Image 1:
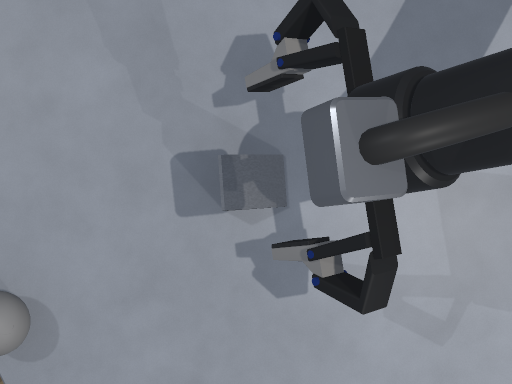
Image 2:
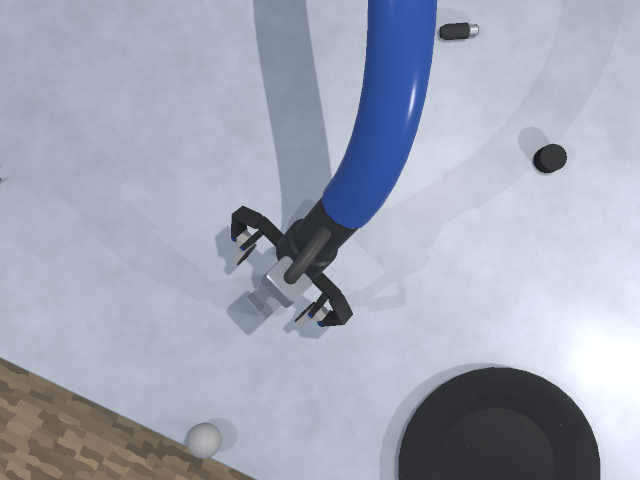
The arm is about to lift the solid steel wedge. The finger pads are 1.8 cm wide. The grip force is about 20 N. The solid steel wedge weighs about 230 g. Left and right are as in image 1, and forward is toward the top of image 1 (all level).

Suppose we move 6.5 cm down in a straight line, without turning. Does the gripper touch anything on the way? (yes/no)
yes
